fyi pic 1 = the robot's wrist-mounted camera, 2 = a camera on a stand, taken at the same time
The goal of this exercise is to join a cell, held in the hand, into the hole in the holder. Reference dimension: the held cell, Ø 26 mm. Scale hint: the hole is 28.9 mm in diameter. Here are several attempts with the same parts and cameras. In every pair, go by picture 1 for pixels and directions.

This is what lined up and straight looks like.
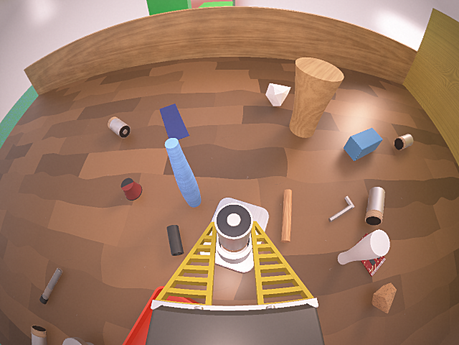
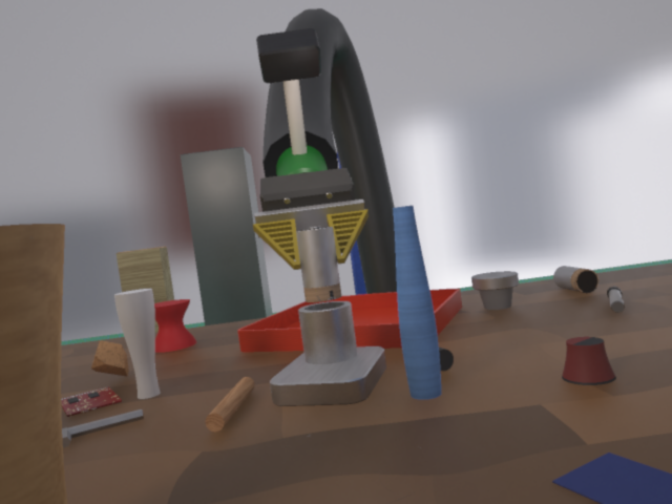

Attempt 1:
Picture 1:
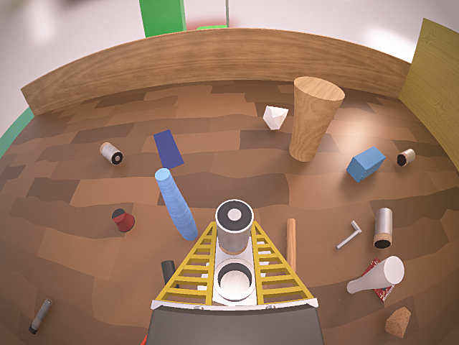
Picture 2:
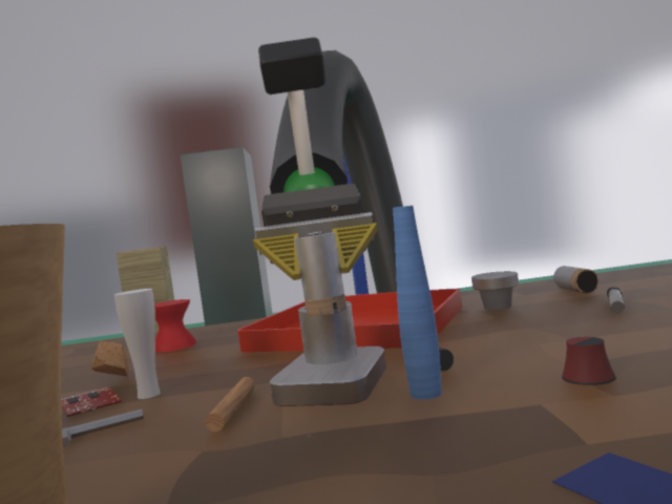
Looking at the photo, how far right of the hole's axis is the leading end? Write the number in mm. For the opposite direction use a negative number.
-1.1
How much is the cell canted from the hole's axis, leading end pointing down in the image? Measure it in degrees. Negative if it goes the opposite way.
+0.6
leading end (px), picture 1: (233, 241)
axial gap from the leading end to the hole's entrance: 1.4 mm

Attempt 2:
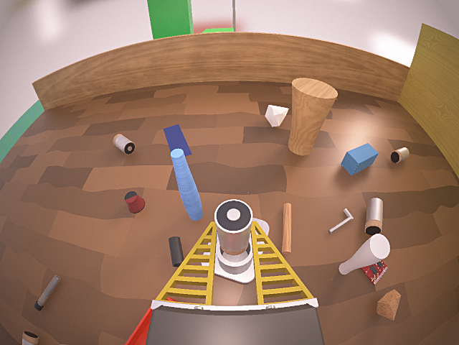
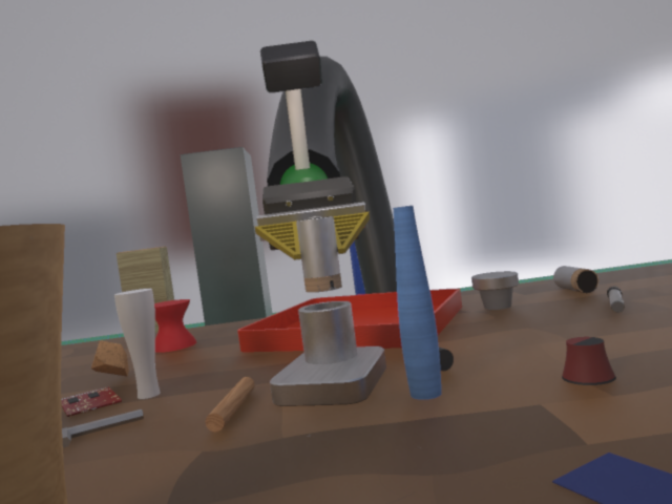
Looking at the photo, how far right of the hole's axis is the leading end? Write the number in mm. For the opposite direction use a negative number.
-1.0
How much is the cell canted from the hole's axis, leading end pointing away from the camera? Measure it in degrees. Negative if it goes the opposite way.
0.0
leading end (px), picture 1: (234, 241)
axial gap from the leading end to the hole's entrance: 11.9 mm
